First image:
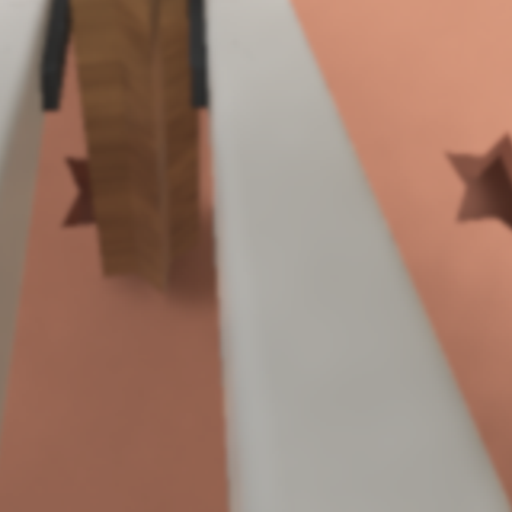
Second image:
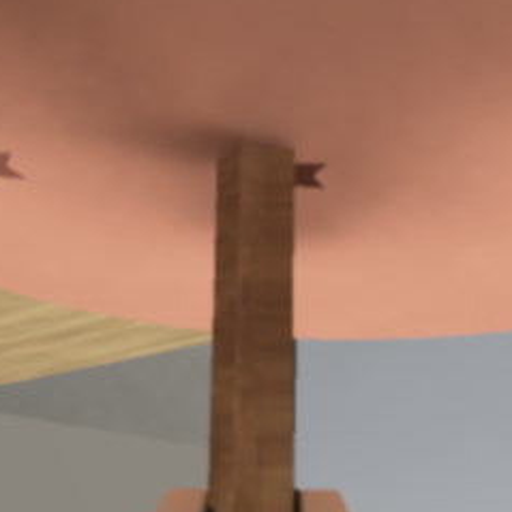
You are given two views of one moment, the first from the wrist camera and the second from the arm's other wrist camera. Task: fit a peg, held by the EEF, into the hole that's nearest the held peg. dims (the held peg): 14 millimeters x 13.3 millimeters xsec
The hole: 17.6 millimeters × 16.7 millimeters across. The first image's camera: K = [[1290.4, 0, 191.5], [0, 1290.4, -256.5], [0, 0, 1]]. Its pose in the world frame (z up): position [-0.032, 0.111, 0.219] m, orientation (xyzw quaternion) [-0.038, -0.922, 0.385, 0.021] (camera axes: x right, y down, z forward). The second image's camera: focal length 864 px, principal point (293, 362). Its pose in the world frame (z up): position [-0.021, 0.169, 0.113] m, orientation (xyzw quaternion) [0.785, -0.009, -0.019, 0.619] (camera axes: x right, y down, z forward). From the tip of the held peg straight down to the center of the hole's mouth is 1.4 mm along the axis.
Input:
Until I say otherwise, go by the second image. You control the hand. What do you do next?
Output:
Move the peg 5 mm to the right and 9 mm further from the camera. Then slide it straight in.

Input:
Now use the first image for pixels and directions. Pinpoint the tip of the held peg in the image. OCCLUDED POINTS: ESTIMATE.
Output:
(146, 245)

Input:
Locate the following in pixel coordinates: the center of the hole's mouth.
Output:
(113, 191)

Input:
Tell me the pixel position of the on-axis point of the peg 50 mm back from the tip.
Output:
(133, 49)

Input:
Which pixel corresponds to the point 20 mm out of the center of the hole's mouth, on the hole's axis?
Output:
(108, 120)

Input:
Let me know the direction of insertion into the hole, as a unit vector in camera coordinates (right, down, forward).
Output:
[-0.01, 0.71, 0.70]

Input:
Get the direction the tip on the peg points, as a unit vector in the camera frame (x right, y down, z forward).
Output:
[0.01, 0.71, 0.70]

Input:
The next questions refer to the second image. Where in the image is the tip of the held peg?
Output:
(259, 159)

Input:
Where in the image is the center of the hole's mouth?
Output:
(286, 174)

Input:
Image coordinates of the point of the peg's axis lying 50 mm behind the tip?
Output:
(255, 444)

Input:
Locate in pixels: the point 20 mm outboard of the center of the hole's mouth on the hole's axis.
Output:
(283, 277)

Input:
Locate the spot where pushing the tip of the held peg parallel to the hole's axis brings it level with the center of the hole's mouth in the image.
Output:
(259, 151)

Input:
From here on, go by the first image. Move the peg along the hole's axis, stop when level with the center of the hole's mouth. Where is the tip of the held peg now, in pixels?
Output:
(146, 249)
